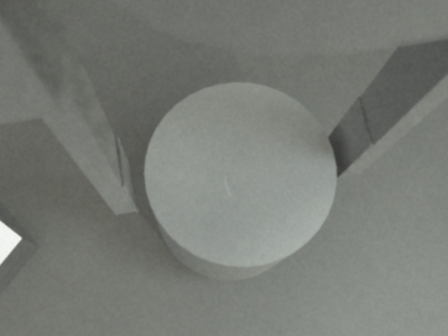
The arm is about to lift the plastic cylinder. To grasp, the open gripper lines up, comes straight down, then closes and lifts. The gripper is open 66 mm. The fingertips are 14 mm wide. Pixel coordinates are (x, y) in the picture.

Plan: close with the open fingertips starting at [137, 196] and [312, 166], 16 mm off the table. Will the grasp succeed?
Yes.
